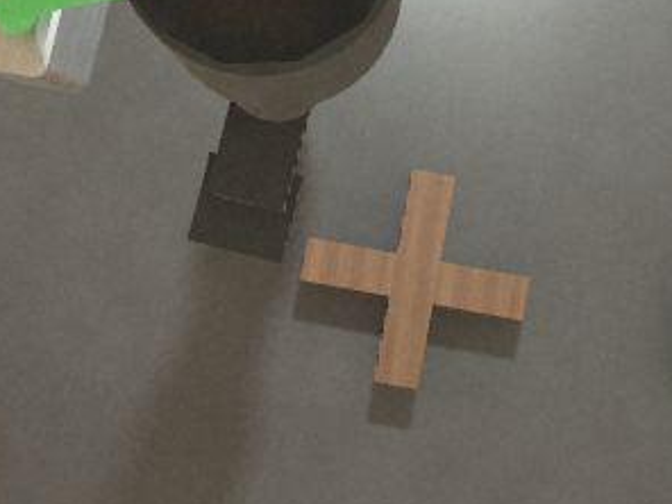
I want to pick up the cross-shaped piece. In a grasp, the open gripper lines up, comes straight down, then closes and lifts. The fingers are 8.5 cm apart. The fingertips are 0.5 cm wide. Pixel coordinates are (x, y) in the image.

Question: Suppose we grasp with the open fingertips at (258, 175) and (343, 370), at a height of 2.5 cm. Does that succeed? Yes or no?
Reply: No
